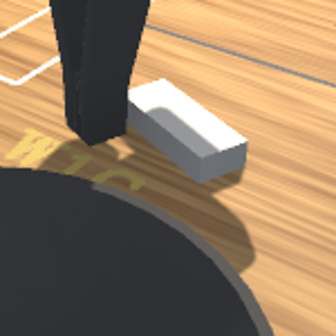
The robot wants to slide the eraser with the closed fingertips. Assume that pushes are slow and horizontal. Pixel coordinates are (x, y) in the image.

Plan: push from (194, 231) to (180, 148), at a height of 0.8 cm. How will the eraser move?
It slides, and turns counterclockwise by about 15° (seen from above).
